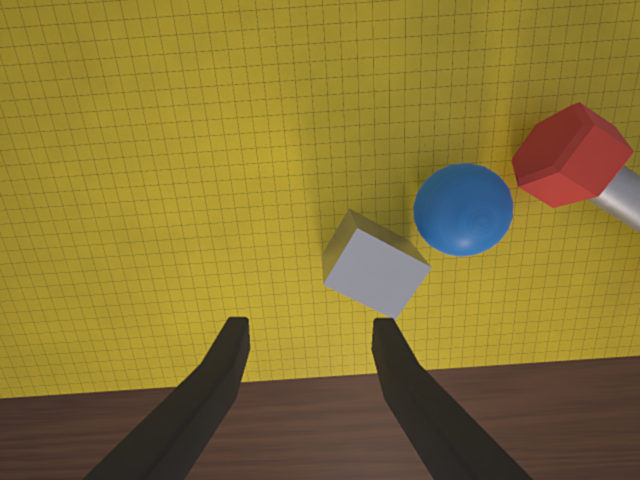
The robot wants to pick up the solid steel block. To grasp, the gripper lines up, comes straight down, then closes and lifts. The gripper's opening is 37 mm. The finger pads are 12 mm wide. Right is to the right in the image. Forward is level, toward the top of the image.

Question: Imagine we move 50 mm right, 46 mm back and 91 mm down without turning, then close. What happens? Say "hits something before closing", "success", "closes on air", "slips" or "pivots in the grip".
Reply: slips

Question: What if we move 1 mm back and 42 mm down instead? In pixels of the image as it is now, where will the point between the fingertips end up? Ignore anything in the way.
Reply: (311, 279)

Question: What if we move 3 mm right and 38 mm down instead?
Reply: (319, 281)

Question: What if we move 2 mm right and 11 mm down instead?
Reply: (317, 316)

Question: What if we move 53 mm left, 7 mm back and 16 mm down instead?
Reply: (159, 327)
